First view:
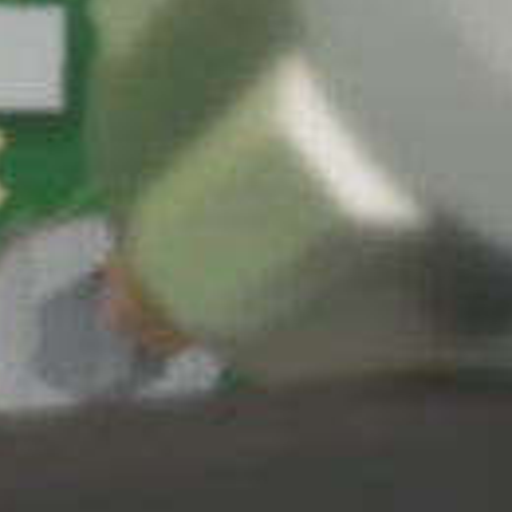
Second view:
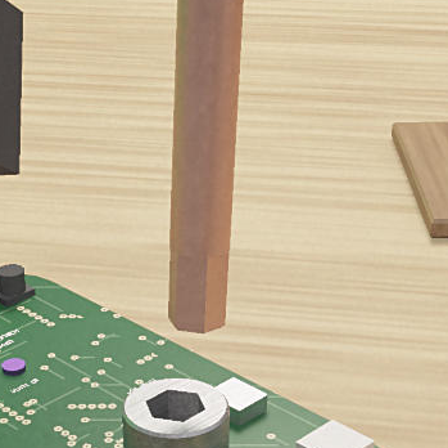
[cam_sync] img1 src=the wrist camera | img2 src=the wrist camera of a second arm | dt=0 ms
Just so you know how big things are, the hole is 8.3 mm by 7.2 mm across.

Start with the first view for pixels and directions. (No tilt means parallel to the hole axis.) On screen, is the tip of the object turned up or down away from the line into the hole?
down

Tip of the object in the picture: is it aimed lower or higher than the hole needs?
lower

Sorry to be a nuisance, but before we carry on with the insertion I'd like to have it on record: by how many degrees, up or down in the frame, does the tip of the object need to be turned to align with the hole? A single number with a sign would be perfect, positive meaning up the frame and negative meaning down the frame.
+8°

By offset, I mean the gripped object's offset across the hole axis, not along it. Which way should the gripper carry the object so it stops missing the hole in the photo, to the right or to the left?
It should carry it to the left.

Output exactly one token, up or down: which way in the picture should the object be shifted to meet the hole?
down

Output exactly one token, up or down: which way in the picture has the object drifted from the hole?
up

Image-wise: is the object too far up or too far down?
Too far up

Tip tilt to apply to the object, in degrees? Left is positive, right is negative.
+3°
